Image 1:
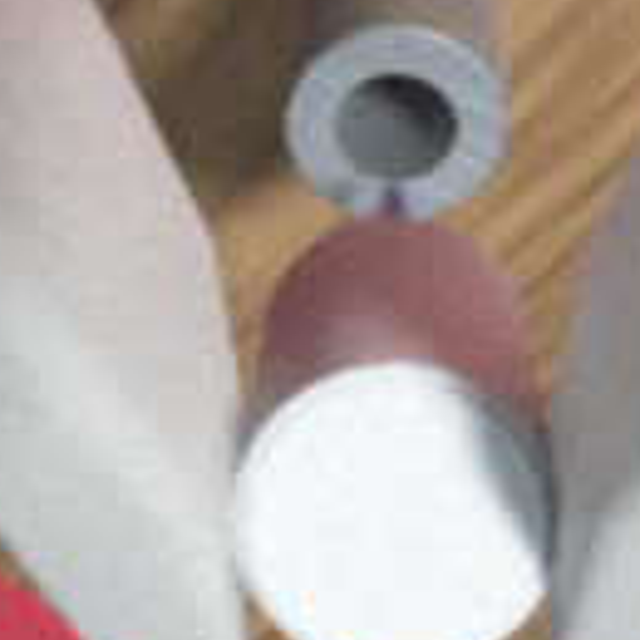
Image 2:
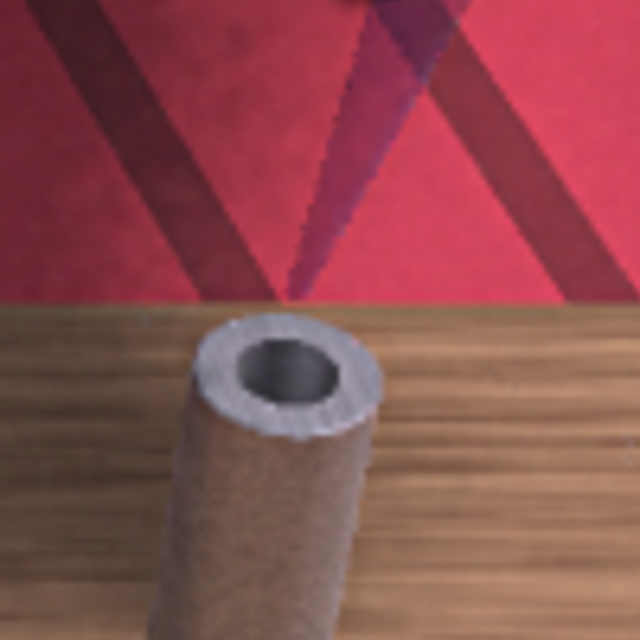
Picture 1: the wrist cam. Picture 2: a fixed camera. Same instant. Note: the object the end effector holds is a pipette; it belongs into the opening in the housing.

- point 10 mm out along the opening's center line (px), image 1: (393, 182)
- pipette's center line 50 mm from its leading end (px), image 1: (393, 360)
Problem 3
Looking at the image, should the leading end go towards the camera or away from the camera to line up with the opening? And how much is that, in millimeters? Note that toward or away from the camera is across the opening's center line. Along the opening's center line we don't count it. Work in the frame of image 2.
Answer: away, 0.5 mm
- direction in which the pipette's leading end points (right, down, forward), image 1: [-0.08, -0.39, 0.92]
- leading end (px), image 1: (390, 196)
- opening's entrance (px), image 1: (395, 128)
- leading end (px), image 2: (295, 296)
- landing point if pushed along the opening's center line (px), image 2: (281, 374)
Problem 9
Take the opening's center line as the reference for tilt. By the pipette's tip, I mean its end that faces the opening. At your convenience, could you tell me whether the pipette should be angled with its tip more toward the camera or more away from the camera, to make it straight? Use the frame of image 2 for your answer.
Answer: Away
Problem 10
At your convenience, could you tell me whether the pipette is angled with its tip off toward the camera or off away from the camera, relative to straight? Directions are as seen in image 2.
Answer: Toward
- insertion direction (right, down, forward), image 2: [0.01, 0.70, 0.71]
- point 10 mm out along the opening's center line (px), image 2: (300, 302)
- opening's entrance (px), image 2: (287, 372)
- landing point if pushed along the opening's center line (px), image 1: (392, 135)
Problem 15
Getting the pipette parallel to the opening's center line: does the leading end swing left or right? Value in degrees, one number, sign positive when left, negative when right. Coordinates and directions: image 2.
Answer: -11
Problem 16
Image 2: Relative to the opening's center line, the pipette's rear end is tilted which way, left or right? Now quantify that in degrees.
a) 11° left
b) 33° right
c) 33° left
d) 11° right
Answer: d
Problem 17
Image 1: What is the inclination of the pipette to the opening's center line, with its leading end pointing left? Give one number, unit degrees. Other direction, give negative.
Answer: 1
